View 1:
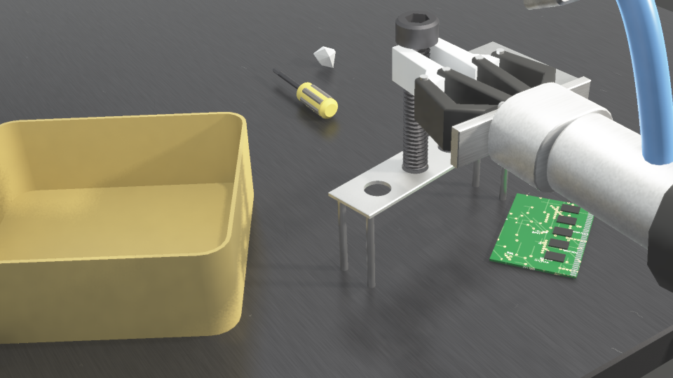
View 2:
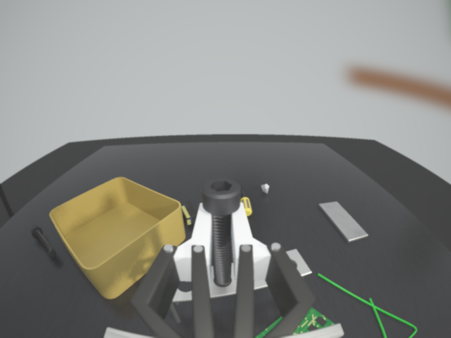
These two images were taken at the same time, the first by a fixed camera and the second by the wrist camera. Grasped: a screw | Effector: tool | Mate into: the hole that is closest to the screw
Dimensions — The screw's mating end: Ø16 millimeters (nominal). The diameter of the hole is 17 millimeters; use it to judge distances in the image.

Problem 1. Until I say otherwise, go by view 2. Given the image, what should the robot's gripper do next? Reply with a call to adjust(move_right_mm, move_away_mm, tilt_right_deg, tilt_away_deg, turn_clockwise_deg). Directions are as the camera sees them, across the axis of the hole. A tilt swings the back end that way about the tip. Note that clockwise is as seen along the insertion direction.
adjust(0.0, 0.1, 0, 0, 0)
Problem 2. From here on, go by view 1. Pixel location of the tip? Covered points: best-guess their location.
(415, 164)
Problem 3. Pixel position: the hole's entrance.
(415, 166)
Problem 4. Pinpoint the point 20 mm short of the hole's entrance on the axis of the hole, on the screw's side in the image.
(415, 139)
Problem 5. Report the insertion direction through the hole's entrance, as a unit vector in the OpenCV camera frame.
[0.04, 0.83, 0.56]
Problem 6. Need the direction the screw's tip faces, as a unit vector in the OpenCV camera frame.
[0.04, 0.83, 0.56]
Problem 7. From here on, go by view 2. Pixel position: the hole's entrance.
(222, 279)
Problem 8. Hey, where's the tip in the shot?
(222, 278)
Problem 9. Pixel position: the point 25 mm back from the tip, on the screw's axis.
(222, 262)
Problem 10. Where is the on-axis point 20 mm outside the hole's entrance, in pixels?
(222, 267)
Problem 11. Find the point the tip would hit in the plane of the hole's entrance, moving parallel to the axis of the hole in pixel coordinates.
(222, 279)
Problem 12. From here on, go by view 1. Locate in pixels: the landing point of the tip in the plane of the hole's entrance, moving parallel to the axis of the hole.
(415, 166)
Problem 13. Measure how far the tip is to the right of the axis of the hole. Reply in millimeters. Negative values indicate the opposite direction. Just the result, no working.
0.0
